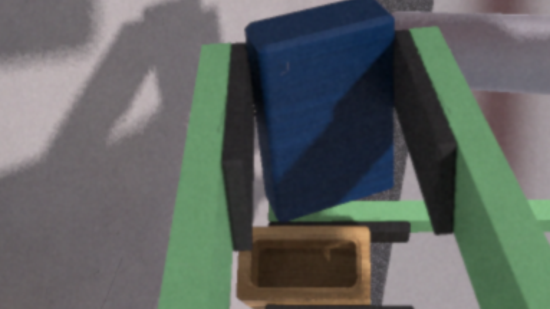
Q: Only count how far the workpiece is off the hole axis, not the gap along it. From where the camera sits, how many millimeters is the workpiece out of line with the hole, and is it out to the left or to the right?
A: 6.6 mm, to the right
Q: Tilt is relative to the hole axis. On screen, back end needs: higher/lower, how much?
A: Lower, 33°
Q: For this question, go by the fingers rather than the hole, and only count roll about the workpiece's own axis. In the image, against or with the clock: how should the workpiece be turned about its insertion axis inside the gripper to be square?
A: with the clock
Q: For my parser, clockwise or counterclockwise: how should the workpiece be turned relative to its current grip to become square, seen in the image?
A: clockwise
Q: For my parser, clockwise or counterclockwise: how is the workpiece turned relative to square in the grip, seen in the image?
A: counterclockwise
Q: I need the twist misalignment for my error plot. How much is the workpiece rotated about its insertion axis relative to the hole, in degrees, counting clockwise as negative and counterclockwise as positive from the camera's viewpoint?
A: 24°
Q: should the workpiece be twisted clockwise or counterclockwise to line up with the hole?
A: clockwise
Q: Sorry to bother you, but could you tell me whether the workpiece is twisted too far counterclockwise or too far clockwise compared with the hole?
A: Counterclockwise
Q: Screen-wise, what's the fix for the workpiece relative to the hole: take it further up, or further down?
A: Take it further down on the screen.
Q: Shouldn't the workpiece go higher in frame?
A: No
